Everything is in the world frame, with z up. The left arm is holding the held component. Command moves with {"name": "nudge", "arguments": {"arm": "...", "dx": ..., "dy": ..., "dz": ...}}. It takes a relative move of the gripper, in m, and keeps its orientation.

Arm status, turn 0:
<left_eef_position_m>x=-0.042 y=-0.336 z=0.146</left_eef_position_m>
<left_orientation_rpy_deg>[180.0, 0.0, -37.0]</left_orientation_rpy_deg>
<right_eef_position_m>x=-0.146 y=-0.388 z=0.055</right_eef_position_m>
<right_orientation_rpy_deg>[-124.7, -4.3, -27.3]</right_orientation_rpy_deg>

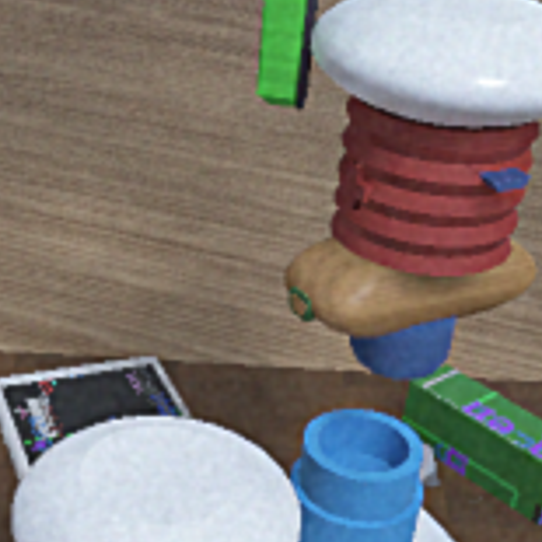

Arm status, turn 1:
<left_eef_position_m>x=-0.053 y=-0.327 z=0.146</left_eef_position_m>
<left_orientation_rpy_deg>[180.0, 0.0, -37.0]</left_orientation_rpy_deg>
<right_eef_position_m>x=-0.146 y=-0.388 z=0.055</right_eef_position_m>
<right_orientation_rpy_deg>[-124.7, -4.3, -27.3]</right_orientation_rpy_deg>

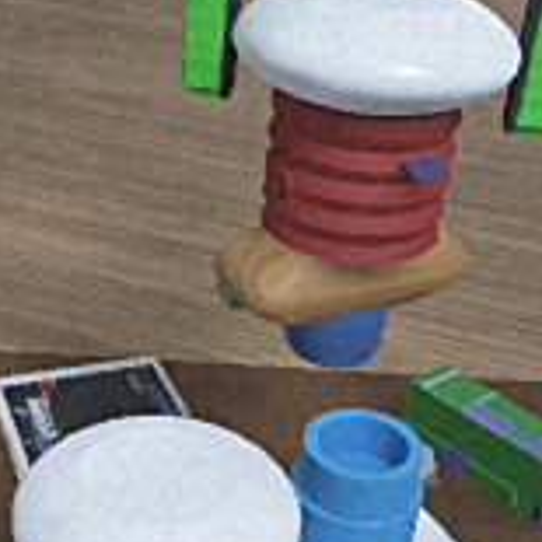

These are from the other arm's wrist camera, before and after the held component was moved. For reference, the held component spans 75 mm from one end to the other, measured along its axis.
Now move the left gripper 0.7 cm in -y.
{"name": "nudge", "arguments": {"arm": "left", "dx": 0.000, "dy": -0.007, "dz": 0.000}}
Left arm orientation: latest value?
[180.0, 0.0, -37.0]
